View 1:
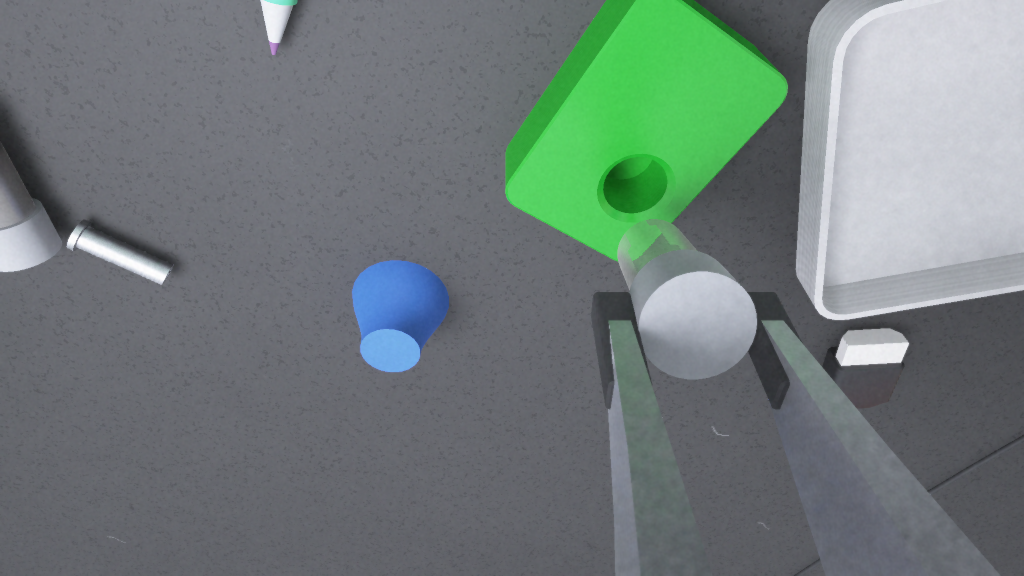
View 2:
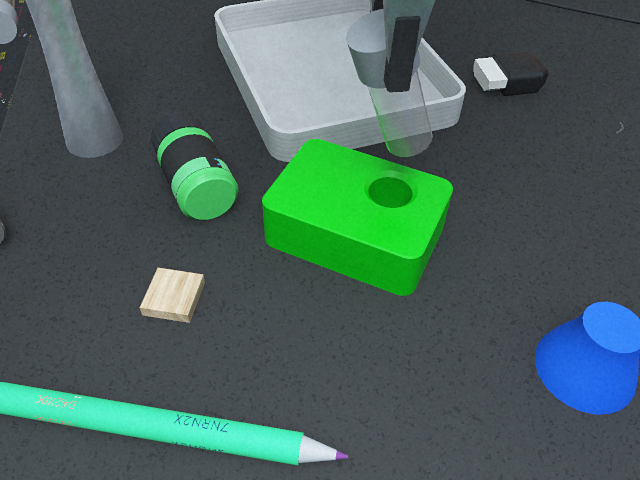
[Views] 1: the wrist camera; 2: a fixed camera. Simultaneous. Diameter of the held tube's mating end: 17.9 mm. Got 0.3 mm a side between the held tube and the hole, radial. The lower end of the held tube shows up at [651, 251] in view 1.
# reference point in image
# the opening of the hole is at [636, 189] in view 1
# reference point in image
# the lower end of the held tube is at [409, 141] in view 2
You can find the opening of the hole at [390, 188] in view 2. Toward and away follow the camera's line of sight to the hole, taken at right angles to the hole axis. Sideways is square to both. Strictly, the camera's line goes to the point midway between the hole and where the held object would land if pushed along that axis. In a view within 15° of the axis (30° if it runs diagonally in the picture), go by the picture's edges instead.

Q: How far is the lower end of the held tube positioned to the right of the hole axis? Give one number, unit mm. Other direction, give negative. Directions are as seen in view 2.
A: +4.4
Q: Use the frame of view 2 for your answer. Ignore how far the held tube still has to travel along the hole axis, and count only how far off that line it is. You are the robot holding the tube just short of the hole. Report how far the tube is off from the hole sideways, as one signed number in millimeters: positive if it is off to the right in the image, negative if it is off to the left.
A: +4.4 mm
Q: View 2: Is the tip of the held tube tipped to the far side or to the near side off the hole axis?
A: far side
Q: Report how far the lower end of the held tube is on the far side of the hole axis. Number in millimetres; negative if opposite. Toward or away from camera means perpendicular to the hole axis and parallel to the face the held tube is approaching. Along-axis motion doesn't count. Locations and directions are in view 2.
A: +2.1
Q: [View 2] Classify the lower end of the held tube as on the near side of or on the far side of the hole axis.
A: far side
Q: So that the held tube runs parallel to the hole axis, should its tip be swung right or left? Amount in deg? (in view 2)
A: left, 18°
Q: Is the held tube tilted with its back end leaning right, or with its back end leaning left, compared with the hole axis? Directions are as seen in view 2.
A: left
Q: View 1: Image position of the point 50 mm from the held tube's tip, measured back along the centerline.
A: [695, 323]
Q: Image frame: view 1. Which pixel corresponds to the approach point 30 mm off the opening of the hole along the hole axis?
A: [655, 249]
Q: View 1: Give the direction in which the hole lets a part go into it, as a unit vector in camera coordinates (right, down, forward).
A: [0.00, -0.62, 0.78]
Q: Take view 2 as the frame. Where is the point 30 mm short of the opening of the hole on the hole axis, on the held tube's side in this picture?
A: [399, 130]
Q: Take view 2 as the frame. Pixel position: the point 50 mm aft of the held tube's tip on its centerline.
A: [379, 34]
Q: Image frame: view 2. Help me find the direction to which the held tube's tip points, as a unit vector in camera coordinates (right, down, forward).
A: [0.31, 0.56, 0.77]
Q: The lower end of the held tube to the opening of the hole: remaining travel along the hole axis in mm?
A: 24.1 mm
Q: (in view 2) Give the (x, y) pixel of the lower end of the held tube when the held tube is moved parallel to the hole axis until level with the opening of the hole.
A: [401, 186]
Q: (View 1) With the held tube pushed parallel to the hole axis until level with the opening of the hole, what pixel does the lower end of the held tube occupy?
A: [636, 204]
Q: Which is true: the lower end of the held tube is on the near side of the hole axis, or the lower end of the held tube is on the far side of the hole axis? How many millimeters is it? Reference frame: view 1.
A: far side, 4.7 mm
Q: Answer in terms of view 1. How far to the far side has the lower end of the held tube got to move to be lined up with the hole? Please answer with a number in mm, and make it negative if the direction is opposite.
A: -4.7
